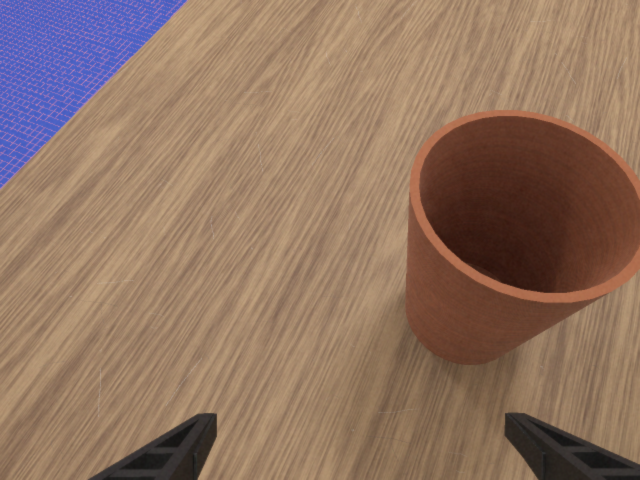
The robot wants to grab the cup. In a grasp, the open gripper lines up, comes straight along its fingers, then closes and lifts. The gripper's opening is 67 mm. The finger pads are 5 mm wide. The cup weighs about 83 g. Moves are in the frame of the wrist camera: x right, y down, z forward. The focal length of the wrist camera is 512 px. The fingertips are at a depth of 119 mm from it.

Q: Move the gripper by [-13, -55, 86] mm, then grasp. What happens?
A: A finger hits the cup on the way in.
